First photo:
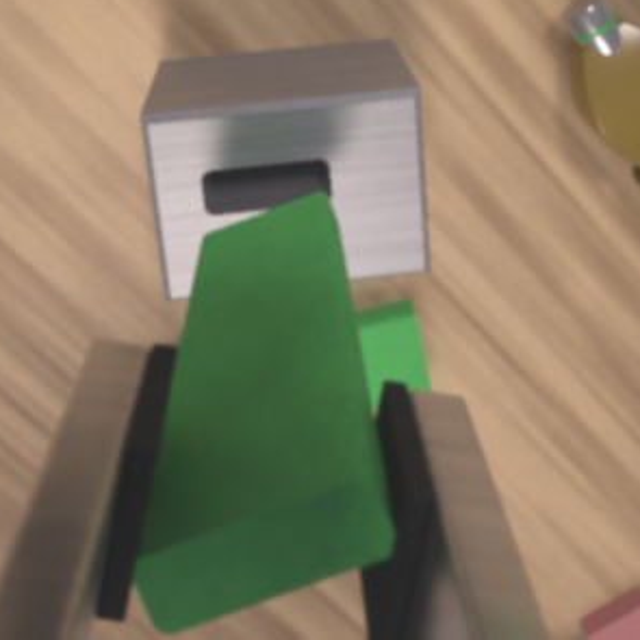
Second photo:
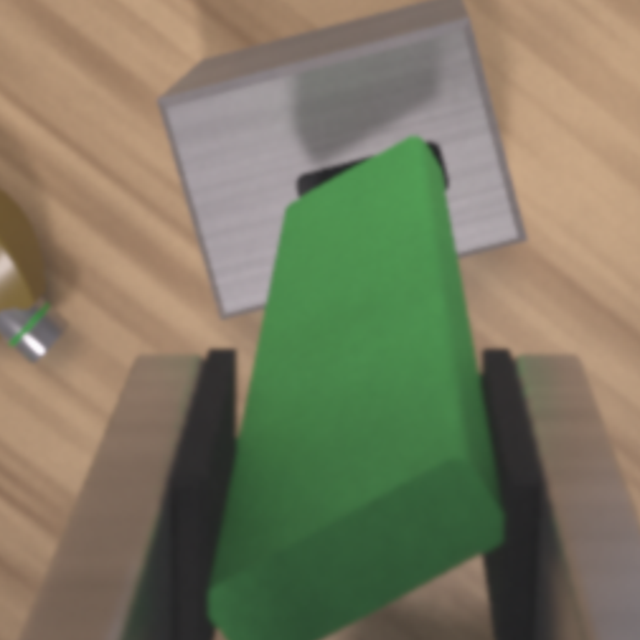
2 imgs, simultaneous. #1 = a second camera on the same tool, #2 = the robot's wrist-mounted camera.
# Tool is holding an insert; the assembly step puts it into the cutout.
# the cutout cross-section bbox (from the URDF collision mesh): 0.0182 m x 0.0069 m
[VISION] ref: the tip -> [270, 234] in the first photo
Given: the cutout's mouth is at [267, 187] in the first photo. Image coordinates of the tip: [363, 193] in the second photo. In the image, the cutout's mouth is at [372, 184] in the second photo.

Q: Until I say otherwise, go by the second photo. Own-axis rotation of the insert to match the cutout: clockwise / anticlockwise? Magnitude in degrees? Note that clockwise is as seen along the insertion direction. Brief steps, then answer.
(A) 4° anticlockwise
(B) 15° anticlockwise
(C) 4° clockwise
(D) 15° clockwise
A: Across its tip, its midline runs from [294, 231] to [432, 154]
Matched to the cutout, that would run from [286, 213] to [440, 172]
So it's rolled about 15° anticlockwise
Answer: D
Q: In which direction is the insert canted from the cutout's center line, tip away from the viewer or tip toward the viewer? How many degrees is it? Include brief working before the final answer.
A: If it were straight, the insert would be seen about 17° from end-on
It's seen about 21° from end-on
Its tail end leans 21 - 17 = 4° away from the viewer, so its tip points toward the viewer
Answer: 4° toward
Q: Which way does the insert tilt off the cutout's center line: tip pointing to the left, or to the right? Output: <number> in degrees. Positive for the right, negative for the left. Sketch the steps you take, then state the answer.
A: Tip at [363, 193]
50 mm back along its center line: [358, 470]
If it were straight, that would be at [329, 417]
The difference has a component of 36.1 px to the right
At about 15.25 px/mm, that's 36.1 / 15.25 = 2.4 mm
Its tail end leans asin(2.4 / 50) = 3° that way, so its tip points to the left
Answer: -3
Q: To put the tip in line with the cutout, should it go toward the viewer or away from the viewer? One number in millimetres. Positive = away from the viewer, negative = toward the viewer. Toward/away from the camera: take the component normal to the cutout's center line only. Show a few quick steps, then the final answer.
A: The second photo: tip at [363, 193], cutout at [372, 184]
The first photo: tip at [270, 234], cutout at [267, 187]
Let g be the gap along the axis, d the offset away from the second photo's camera, and s the offset to the right in the second photo
s ≈ -0.9 mm
In the second photo it looks 1.1 mm out along the axis: 0.28 g + 0.96 d + 0.01 s = 1.1
In the first photo it looks 6.0 mm out along the axis: 0.39 g - 0.87 d - 0.3 s = 6.0
Solving: g = 10.5 mm, d = -1.9 mm
Answer: 1.9
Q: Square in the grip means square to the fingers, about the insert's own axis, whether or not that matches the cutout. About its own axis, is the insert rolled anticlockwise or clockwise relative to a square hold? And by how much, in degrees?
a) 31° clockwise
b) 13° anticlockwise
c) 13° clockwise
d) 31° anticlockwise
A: d
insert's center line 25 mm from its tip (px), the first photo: [268, 323]
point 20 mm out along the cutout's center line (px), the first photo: [269, 253]
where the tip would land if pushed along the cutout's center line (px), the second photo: [367, 167]
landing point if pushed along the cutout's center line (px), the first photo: [269, 201]
